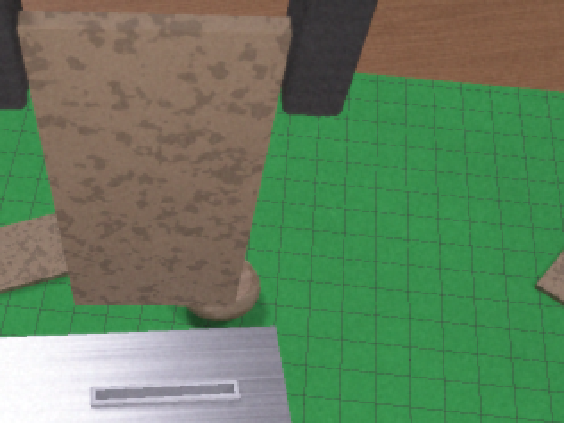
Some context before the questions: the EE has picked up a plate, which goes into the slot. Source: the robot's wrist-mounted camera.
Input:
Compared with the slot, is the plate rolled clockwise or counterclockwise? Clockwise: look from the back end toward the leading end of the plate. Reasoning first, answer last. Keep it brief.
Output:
Across its leading end, its midline runs from (75, 299) to (234, 300)
Matched to the slot, that would run from (75, 302) to (234, 297)
So it's rolled about 3° clockwise
Answer: clockwise

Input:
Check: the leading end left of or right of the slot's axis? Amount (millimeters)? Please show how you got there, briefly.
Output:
Leading end at (155, 300), slot at (165, 391)
Gap along the axis ≈ 34.7 mm
Pushed straight in, it lands at (158, 387)
Its miss has a component of 6.8 px left
Scale that way ≈ 3.73 px/mm
Offset = 6.8 / 3.73 = 1.8 mm
Answer: left, 1.8 mm

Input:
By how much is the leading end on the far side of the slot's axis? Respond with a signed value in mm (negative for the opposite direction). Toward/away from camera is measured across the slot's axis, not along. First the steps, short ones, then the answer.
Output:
Leading end at (155, 300), slot at (165, 391)
Gap along the axis ≈ 34.7 mm
Pushed straight in, it lands at (158, 387)
Its miss has a component of 4.2 px away from the camera
Scale that way ≈ 3.04 px/mm
Offset = 4.2 / 3.04 = 1.4 mm
Answer: 1.4

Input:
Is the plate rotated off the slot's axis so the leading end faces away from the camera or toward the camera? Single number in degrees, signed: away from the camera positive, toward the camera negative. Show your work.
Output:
If it were straight, the plate would be seen about 42° from end-on
It's seen about 28° from end-on
Its back end leans 42 - 28 = 14° toward the camera, so its leading end points away from the camera
Answer: 14

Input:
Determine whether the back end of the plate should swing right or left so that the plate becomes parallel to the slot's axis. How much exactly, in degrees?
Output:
left, 1 degree

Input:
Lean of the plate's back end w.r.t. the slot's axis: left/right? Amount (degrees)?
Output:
right, 1 degree
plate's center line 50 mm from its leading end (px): (155, 162)
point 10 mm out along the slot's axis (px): (164, 369)
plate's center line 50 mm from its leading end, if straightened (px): (148, 109)
